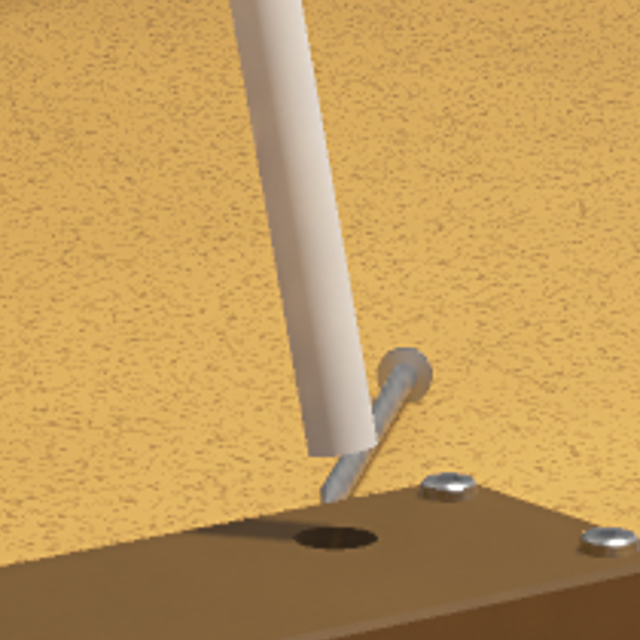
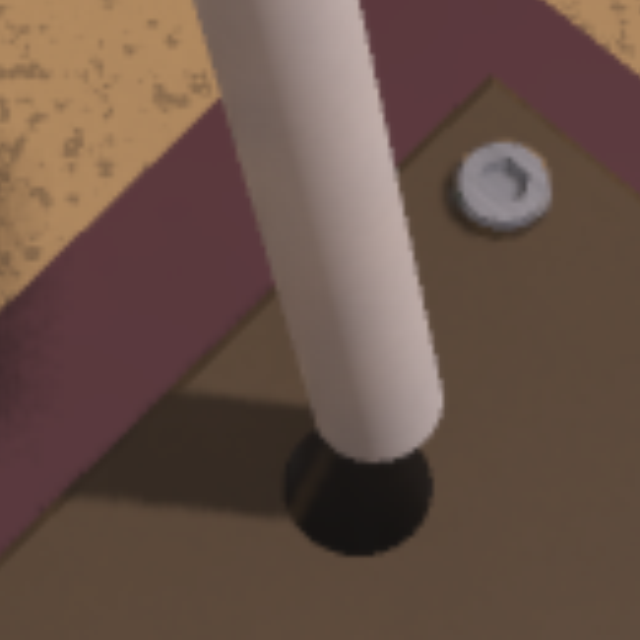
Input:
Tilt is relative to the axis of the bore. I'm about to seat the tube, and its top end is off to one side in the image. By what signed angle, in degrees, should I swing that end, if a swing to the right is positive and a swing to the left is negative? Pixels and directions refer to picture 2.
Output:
11°
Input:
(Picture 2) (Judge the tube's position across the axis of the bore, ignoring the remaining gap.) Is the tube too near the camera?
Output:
No
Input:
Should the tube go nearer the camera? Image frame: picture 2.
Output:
Yes
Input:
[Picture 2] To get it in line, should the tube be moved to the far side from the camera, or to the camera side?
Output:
To the camera side, 1.3 mm.
